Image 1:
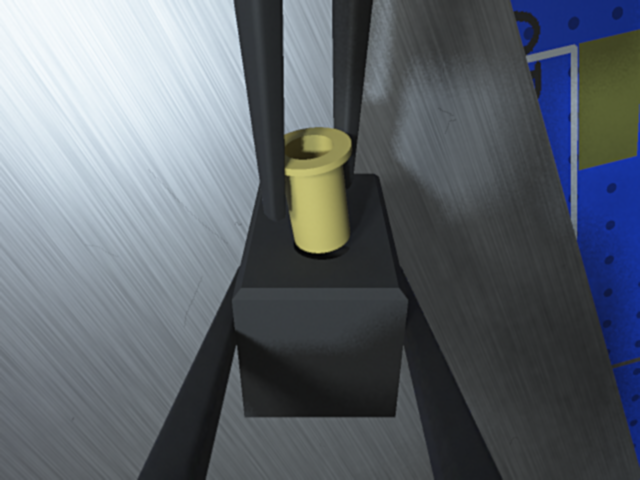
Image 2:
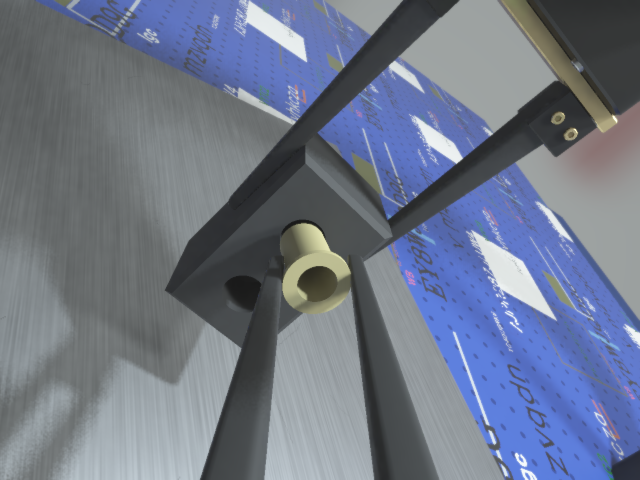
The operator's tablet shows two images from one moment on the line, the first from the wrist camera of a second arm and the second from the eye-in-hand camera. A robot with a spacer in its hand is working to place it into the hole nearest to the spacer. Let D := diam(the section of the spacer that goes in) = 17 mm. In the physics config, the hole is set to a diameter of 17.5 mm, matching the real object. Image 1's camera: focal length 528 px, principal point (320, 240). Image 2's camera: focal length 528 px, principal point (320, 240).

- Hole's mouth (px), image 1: (321, 244)
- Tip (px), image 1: (322, 234)
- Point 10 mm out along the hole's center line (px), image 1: (321, 215)
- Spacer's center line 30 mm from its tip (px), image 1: (308, 147)
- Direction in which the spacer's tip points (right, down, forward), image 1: [0.13, 0.78, 0.62]
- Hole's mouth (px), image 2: (302, 240)
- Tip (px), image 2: (302, 244)
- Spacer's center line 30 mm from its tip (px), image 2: (317, 284)
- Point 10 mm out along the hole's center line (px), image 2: (302, 252)
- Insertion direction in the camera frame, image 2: [-0.01, -0.44, 0.90]
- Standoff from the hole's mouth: 3.4 mm
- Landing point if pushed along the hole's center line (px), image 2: (302, 240)
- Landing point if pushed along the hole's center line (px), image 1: (322, 244)
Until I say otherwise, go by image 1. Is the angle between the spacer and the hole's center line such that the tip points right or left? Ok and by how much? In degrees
Right, 7°
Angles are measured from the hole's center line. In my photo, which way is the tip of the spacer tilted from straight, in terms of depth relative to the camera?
Away from the camera
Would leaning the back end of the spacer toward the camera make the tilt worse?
Yes
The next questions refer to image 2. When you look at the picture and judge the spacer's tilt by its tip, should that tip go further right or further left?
The tip should go further right.
